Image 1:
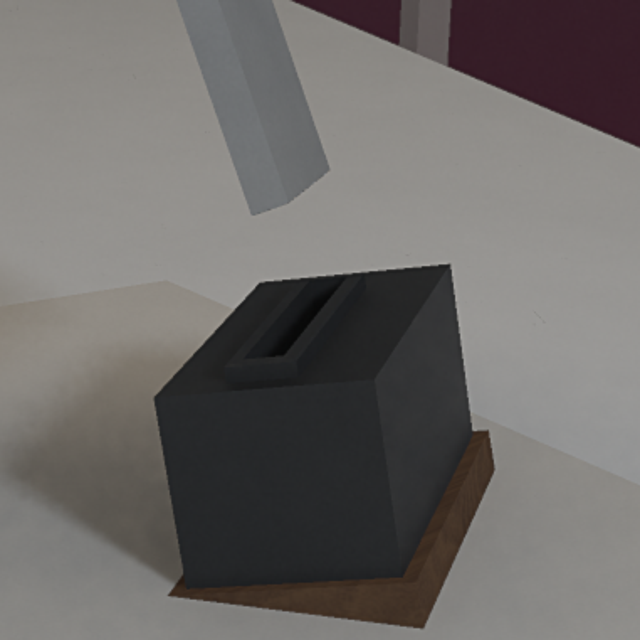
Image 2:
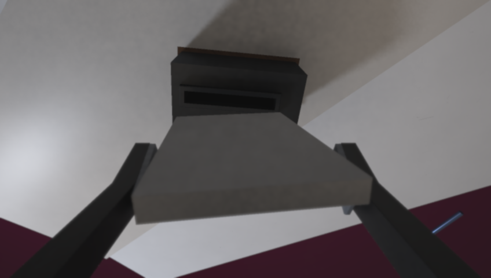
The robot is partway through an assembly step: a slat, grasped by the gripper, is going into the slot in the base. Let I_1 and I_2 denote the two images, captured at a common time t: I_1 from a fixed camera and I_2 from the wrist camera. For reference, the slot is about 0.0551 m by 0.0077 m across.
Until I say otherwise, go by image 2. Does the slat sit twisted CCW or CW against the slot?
It sits twisted 6° CCW.

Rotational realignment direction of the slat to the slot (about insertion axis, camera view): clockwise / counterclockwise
clockwise

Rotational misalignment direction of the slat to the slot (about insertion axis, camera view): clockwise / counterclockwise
counterclockwise

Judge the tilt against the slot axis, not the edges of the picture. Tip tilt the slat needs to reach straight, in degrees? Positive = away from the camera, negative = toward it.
-12°

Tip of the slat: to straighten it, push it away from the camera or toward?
Toward

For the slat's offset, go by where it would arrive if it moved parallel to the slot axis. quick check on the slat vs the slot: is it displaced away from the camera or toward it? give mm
away from the camera, 2.7 mm

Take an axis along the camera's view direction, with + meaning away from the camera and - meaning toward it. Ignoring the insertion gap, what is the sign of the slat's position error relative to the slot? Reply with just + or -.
+

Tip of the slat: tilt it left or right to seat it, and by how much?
Right by 5°

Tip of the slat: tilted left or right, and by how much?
Left by 5°
